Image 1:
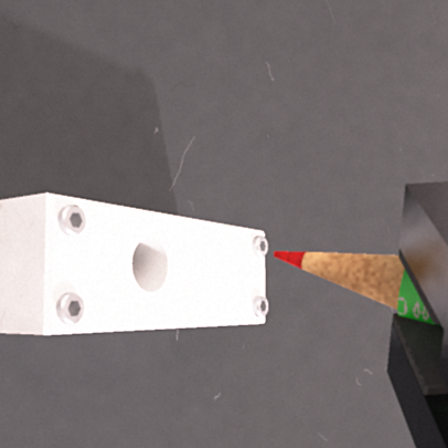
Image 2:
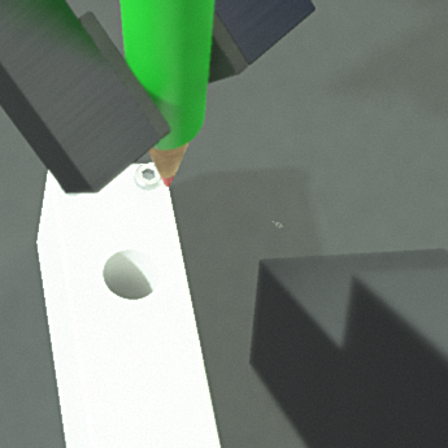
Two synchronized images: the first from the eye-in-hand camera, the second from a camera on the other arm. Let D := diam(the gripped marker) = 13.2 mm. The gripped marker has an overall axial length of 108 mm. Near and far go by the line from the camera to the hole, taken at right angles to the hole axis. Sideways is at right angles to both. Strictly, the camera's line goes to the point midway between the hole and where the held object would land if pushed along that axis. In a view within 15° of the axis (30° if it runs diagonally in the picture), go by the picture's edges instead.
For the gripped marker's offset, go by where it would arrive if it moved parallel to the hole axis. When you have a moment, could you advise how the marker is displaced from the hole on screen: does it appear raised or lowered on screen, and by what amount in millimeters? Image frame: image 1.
Raised, 1.1 mm
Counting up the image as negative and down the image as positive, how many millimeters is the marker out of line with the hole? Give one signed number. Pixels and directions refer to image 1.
-1.1 mm
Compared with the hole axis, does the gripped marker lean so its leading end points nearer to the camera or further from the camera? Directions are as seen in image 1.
Nearer
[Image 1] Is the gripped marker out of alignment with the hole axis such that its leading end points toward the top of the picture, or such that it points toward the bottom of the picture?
Up
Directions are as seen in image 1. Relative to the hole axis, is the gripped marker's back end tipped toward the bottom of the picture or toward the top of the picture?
Down
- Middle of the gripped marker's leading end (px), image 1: (274, 253)
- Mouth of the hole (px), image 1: (150, 264)
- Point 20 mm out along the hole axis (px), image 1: (214, 261)
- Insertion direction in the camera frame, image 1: [-0.82, 0.05, 0.57]
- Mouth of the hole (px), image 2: (130, 274)
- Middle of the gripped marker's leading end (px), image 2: (167, 184)
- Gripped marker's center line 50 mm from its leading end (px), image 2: (167, 49)
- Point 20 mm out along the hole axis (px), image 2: (146, 230)
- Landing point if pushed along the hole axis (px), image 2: (134, 272)
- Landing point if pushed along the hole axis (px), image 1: (149, 260)
